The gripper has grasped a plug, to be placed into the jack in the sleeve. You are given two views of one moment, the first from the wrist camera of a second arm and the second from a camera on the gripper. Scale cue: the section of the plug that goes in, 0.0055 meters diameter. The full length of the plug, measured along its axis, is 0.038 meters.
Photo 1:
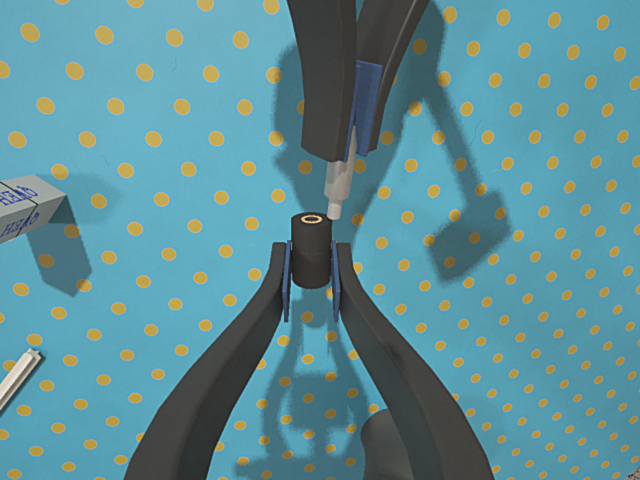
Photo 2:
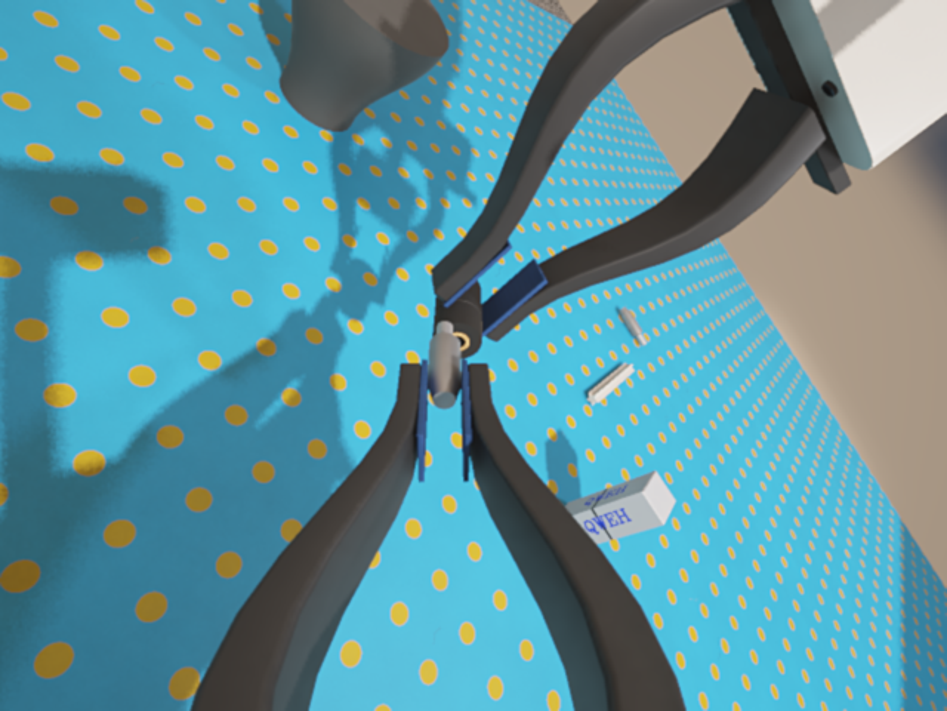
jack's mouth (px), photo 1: x=311, y=219
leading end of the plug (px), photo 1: x=333, y=218
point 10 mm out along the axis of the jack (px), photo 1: x=311, y=196
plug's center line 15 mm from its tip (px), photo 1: x=337, y=184
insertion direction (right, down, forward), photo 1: [-0.01, 0.91, 0.41]
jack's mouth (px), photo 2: x=457, y=341
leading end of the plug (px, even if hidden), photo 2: x=444, y=326
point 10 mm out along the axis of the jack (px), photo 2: x=456, y=362
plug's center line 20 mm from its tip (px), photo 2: x=444, y=362
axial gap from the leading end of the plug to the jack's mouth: 1.7 mm
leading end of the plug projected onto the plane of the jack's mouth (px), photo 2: x=445, y=323
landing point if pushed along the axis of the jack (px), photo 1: x=333, y=221
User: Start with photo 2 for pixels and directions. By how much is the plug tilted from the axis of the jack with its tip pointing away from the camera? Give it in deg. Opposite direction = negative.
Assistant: 9
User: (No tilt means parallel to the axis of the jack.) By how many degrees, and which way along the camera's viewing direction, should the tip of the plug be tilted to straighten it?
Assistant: 9° toward the camera
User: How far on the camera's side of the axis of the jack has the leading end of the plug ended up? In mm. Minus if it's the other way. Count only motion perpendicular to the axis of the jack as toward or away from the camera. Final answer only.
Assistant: 8.4
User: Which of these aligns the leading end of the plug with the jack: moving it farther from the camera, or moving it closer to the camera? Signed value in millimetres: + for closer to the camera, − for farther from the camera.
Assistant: -8.4
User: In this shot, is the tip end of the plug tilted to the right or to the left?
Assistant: It's tilted to the left.
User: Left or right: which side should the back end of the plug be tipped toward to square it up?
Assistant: Left
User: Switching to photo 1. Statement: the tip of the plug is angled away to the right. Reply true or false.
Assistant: false
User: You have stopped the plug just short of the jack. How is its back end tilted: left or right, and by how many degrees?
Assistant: Right, 5°
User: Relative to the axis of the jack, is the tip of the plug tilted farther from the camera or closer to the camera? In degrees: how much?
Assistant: 8° farther
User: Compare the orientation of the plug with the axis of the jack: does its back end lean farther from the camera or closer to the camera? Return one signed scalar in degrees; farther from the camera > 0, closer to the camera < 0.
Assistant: -8
